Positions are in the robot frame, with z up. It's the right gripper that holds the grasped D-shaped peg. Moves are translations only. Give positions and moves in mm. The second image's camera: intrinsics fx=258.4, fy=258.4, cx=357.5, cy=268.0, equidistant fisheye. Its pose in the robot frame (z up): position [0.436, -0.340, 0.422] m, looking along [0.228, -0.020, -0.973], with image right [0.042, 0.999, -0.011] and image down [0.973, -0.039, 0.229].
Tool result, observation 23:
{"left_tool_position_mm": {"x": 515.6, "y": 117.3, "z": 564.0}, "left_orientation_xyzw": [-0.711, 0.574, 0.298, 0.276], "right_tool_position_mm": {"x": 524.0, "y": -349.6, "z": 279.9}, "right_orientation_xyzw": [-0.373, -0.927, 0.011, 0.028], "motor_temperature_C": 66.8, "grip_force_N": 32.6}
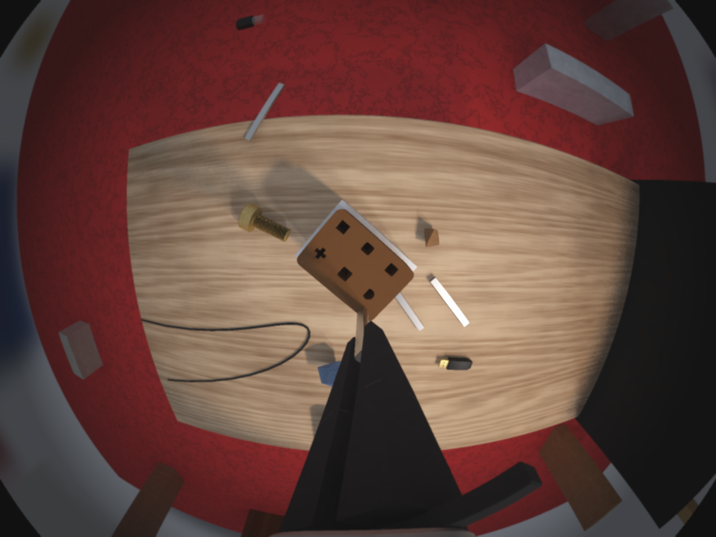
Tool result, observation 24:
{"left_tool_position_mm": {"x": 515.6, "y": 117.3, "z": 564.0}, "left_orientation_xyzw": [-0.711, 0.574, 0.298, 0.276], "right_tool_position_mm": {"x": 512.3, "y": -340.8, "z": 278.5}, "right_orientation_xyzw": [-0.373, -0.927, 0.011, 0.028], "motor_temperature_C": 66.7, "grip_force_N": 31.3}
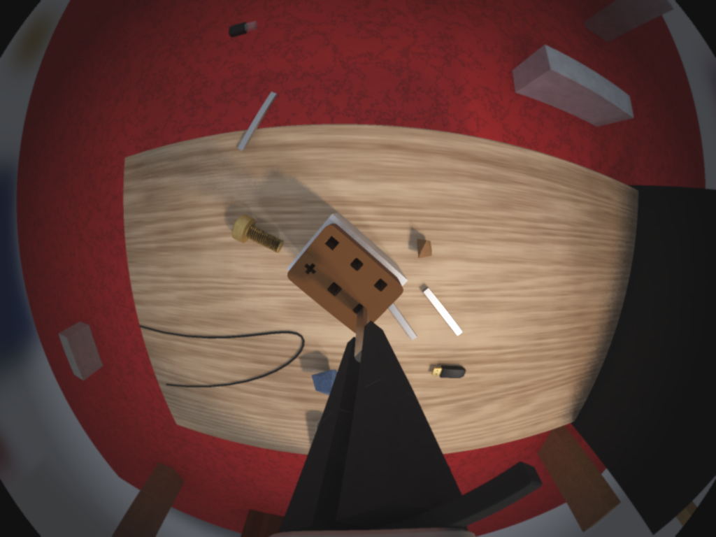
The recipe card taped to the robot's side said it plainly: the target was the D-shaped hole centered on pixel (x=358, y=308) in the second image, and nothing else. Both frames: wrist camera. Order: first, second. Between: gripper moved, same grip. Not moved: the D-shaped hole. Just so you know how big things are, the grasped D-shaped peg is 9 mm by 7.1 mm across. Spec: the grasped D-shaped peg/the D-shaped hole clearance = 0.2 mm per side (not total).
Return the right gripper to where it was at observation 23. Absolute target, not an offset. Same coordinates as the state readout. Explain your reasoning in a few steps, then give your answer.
Now at {"x": 512.3, "y": -340.8, "z": 278.5}
Move by {"x": 11.7, "y": -8.8, "z": 1.4}
x: 512.3 + 11.7 = 524.0
y: -340.8 - 8.8 = -349.6
z: 278.5 + 1.4 = 279.9
=> {"x": 524.0, "y": -349.6, "z": 279.9}
